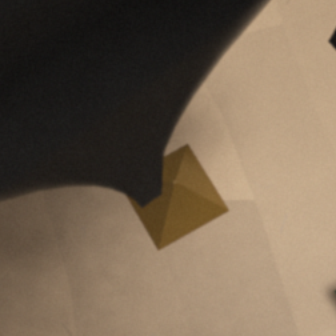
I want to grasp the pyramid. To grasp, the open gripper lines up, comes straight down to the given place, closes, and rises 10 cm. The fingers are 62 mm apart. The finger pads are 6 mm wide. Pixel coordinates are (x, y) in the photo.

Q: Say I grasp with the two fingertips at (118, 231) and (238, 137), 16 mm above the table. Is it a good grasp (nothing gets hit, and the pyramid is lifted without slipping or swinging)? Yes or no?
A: No
